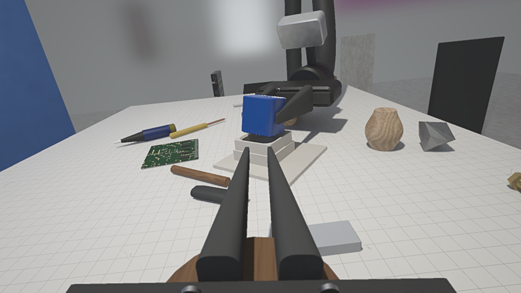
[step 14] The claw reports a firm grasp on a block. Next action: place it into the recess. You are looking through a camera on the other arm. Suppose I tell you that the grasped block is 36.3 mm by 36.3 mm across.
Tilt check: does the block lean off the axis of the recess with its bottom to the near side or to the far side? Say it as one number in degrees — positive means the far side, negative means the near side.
-6

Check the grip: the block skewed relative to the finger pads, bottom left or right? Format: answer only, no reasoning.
Left

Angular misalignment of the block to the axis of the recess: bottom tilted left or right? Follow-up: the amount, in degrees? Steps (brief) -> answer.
Bottom at [262, 131]
30 mm back along its center line: [264, 103]
If it were straight, that would be at [259, 104]
The difference has a component of 4.8 px right
At about 0.97 px/mm, that's 4.8 / 0.97 = 4.9 mm
Its upper end leans asin(4.9 / 30) = 9° that way, so its bottom points left
Final answer: Left, 9°
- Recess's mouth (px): [263, 135]
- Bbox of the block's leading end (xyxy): [240, 127, 283, 137]
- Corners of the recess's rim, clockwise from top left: [238, 138], [258, 128], [287, 131], [268, 143]
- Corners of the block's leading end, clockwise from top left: [240, 131], [256, 127], [283, 131], [269, 137]
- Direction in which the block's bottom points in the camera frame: [-0.07, 0.96, 0.27]
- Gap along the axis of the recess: 4.3 mm
